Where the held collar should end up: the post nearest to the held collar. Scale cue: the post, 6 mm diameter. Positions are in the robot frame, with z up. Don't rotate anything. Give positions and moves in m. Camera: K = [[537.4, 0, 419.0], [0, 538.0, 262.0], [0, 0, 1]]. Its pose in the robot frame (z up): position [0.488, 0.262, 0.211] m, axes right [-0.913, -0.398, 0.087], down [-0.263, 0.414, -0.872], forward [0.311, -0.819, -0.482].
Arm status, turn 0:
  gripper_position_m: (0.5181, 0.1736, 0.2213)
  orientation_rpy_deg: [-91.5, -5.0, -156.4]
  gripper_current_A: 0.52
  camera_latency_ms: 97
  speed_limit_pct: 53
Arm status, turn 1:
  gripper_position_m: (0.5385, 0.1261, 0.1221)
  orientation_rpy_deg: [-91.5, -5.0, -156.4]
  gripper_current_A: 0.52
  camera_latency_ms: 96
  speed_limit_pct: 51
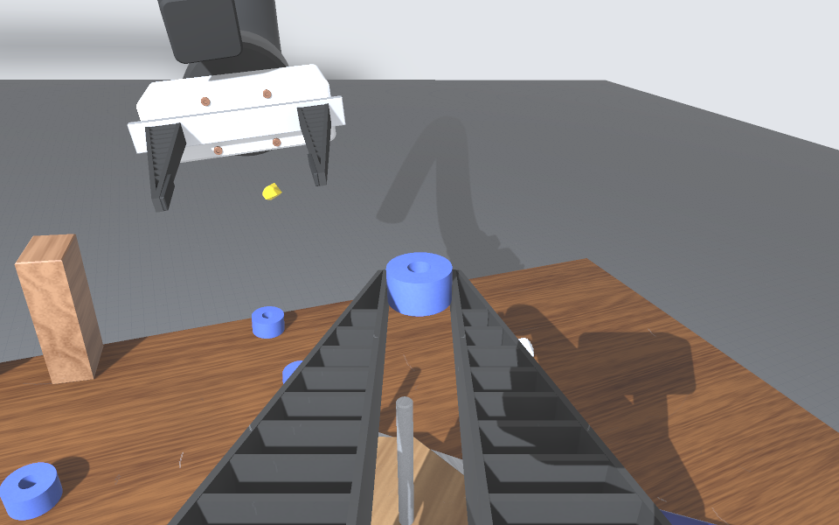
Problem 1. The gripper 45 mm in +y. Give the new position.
(0.5385, 0.1711, 0.1221)
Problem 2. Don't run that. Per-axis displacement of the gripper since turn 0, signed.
(0.0204, -0.0475, -0.0992)
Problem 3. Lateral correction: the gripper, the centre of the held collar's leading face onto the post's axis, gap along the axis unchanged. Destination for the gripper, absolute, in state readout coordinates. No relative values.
(0.5452, 0.1240, 0.1215)
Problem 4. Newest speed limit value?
51%
